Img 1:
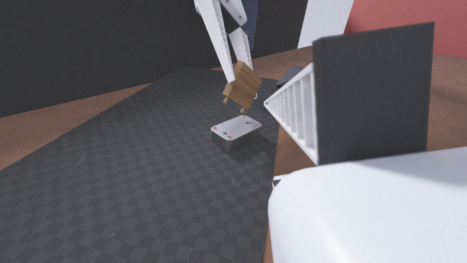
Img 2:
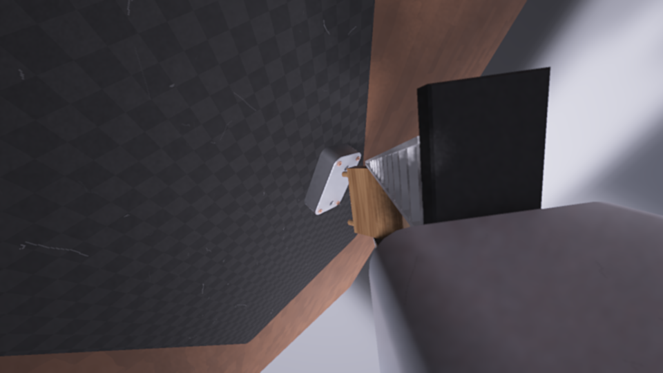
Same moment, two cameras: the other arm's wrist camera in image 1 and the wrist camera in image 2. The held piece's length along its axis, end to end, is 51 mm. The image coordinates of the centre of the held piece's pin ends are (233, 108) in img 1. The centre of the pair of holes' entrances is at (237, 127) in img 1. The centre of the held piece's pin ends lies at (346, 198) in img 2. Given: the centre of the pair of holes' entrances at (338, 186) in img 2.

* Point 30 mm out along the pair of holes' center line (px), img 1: (239, 105)
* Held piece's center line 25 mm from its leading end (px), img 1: (242, 90)
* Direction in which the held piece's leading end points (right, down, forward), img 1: [-0.43, 0.90, 0.04]
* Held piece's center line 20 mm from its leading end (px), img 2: (366, 201)
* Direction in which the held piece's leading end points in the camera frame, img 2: [-0.71, -0.06, 0.70]
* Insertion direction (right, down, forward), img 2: [-0.69, -0.59, 0.42]
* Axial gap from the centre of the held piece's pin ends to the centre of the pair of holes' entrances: 18.5 mm
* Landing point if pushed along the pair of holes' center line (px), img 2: (330, 185)
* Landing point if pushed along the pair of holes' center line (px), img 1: (232, 121)

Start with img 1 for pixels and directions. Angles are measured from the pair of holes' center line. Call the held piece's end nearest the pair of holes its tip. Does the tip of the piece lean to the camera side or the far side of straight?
It leans to the camera side, by 29°.

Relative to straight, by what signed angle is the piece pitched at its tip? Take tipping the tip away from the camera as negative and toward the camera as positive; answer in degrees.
+29°

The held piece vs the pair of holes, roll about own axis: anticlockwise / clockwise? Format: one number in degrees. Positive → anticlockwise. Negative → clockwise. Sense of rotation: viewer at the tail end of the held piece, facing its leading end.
2

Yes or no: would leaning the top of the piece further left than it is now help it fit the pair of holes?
yes

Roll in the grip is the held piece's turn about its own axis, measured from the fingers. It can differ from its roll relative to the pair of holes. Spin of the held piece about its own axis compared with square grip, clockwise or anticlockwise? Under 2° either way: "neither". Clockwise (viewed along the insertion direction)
neither

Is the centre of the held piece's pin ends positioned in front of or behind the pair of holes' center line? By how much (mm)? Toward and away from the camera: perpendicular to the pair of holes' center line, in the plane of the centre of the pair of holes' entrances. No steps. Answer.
Behind, 14.6 mm
